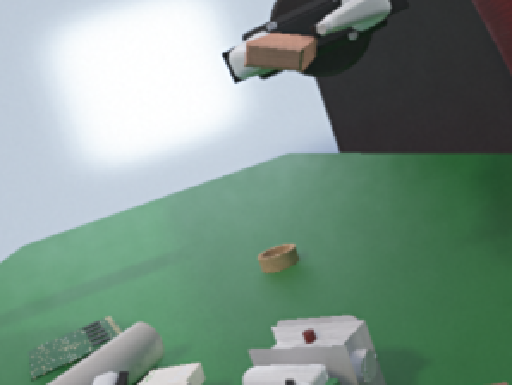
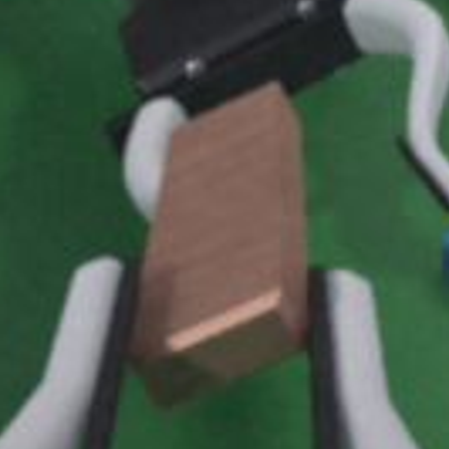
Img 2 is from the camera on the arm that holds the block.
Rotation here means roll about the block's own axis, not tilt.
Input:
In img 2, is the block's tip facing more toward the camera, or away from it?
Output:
away

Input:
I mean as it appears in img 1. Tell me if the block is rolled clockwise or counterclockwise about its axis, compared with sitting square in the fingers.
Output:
clockwise

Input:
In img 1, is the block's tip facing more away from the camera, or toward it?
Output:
toward

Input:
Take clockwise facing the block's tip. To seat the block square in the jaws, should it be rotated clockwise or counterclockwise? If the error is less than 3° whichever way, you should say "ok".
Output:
counterclockwise

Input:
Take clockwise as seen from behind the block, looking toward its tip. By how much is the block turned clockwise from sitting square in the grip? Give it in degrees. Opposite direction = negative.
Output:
-29
